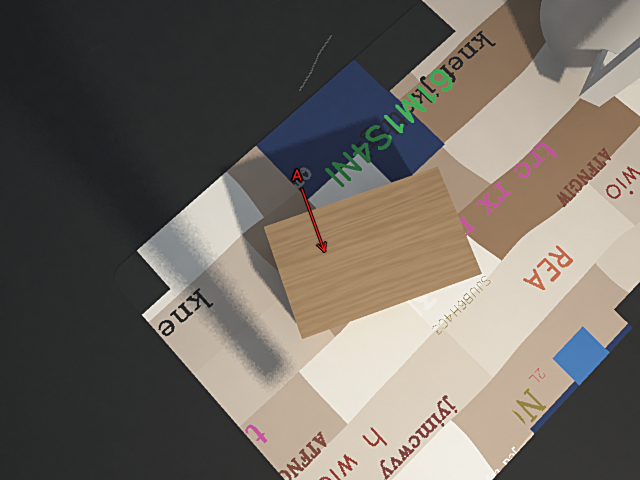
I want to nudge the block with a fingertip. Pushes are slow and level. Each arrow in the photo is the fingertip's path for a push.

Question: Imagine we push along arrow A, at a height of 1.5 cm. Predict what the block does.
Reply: It slides, and turns counterclockwise by about 25° (seen from above).
